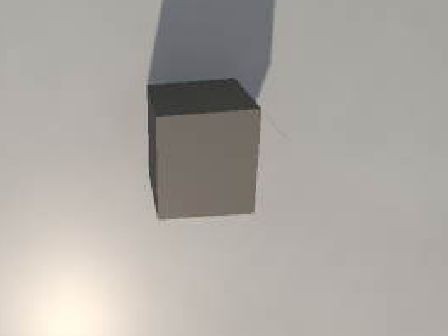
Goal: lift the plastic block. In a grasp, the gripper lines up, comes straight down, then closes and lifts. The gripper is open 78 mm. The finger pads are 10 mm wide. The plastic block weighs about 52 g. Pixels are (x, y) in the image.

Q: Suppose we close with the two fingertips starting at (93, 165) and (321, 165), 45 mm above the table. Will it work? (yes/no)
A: yes
